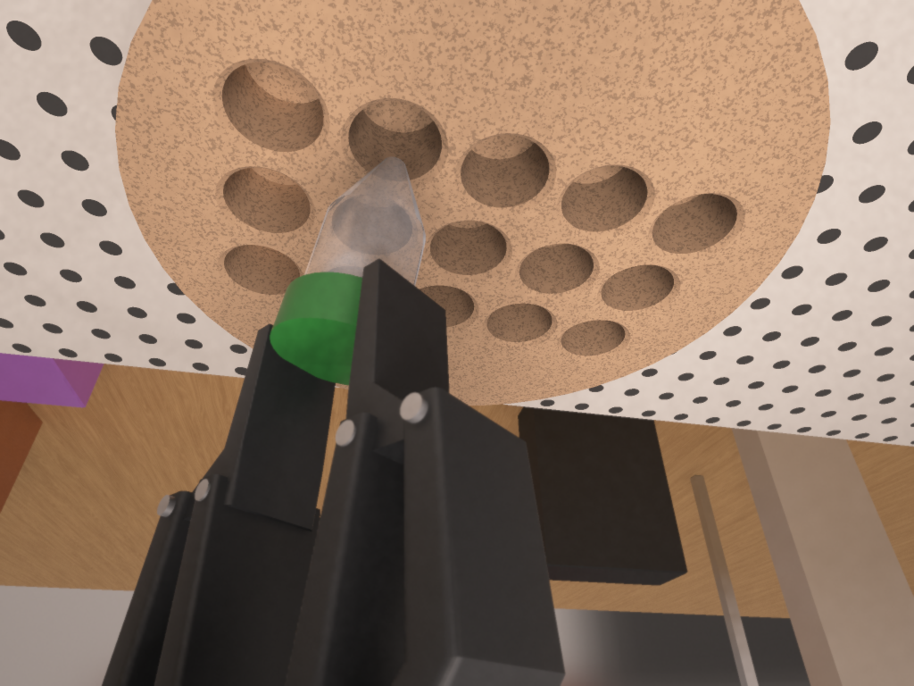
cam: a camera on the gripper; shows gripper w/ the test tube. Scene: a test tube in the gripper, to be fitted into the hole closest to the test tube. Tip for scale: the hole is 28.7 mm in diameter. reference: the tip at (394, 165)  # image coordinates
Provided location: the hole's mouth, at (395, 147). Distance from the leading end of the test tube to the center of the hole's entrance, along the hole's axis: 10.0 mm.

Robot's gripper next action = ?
Swing the test tube's rear end 7.6° right and 6.8° toward the camera, pivoting on its tip. Move the test tube 1 mm away from the camera. Then guide it straight in.
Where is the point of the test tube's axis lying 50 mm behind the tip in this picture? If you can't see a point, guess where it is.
(353, 306)
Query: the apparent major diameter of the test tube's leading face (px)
24 px
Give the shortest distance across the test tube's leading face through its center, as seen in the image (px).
17 px
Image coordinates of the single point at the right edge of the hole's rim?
(441, 154)
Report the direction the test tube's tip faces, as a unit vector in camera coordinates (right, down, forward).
[0.15, -0.86, 0.49]
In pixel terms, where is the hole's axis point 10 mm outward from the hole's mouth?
(392, 168)
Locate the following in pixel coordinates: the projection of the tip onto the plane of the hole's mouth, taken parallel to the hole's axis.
(396, 145)
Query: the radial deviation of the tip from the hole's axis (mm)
1 mm
